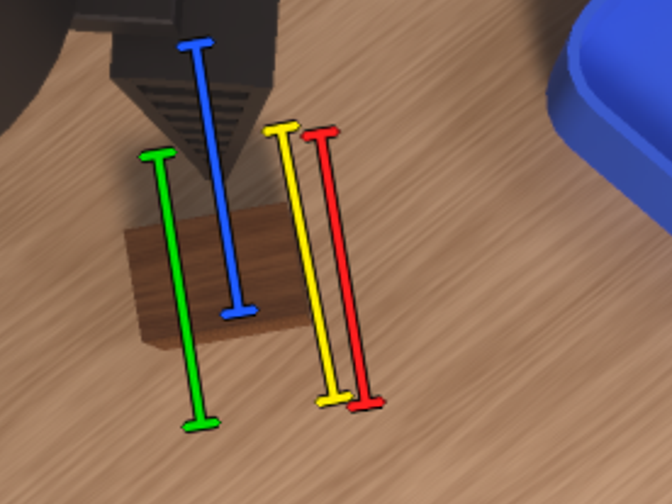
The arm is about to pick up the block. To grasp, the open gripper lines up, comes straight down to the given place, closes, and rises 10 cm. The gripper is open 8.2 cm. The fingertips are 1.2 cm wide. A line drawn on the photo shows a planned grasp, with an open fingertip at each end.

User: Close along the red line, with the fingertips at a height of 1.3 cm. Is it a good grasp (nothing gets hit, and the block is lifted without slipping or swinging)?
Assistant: No.
